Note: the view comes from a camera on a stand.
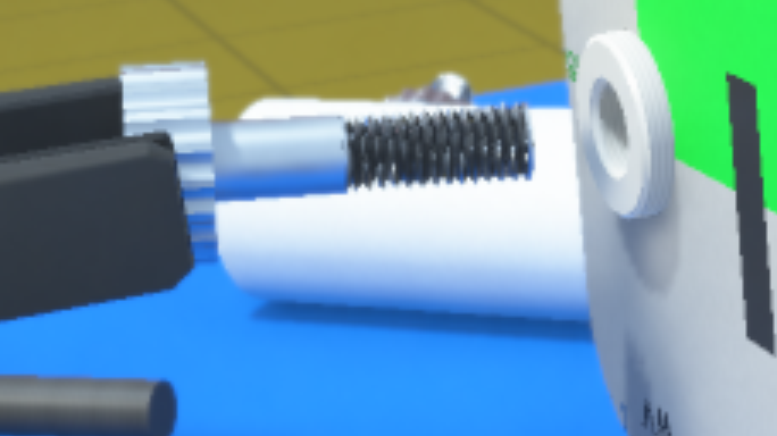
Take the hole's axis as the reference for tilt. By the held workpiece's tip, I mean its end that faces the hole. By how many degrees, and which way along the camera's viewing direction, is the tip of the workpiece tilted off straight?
10.9° toward the camera
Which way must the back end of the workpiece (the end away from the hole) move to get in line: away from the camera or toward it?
Toward it
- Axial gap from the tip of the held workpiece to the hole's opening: 5 mm
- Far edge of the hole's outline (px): (594, 130)
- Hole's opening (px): (609, 127)
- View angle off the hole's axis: 70.3 deg
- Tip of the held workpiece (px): (529, 141)
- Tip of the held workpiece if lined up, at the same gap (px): (545, 139)
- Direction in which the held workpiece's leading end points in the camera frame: [0.99, -0.07, 0.15]
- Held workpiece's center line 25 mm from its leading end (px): (182, 164)
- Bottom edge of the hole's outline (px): (616, 170)
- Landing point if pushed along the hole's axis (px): (591, 130)
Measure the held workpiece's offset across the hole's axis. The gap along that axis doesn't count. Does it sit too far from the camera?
Yes.
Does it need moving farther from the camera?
No.
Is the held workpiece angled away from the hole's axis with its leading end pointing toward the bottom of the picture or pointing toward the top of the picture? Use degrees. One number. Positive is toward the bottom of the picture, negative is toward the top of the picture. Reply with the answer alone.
6.5
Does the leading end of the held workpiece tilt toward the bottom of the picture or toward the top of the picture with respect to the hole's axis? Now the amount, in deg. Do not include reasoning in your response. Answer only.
Down, 6.5 deg
